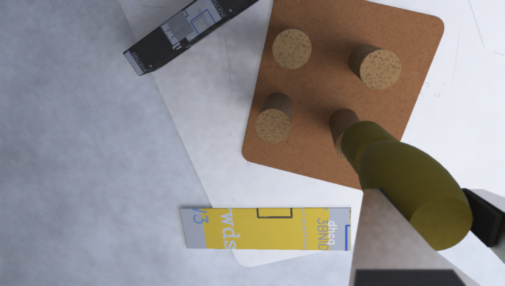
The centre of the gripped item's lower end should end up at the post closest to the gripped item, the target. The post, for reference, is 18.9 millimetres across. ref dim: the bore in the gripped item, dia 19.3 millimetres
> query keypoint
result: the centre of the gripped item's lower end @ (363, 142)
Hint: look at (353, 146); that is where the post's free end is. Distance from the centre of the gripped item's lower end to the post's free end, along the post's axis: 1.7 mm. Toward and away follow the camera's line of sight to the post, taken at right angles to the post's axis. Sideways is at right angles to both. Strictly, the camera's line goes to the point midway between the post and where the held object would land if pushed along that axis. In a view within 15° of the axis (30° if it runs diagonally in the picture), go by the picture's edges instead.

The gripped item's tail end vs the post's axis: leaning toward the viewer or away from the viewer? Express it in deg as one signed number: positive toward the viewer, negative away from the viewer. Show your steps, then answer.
If it were straight, the gripped item would be seen about 22° from end-on
It's seen about 27° from end-on
Its tail end leans 27 - 22 = 5° away from the viewer, so its leading end points toward the viewer
Final answer: -5

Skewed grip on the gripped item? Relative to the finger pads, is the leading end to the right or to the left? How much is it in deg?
0°

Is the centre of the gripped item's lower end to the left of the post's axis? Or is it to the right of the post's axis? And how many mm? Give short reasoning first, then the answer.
Leading end at (363, 142), post at (353, 146)
Gap along the axis ≈ 1.7 mm
Pushed straight on, it lands at (362, 141)
Its miss has a component of 10.3 px to the right
Scale that way ≈ 2.0 px/mm
Offset = 10.3 / 2.0 = 5.2 mm
Final answer: 5.2 mm right

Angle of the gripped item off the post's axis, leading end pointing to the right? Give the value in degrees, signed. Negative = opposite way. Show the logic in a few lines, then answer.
Leading end at (363, 142)
50 mm back along its center line: (405, 187)
If it were straight, that would be at (385, 186)
The difference has a component of 17.4 px to the right
At about 2.83 px/mm, that's 17.4 / 2.83 = 6.1 mm
Its tail end leans asin(6.1 / 50) = 7° that way, so its leading end points to the left
Final answer: -7

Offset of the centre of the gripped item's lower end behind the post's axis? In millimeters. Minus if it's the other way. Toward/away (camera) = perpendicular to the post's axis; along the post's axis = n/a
-0.8

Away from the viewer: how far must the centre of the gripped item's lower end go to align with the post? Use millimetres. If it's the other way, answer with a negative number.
0.8

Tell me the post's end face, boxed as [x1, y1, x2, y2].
[335, 129, 372, 163]

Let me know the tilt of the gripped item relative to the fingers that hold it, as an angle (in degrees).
0

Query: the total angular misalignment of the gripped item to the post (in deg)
8
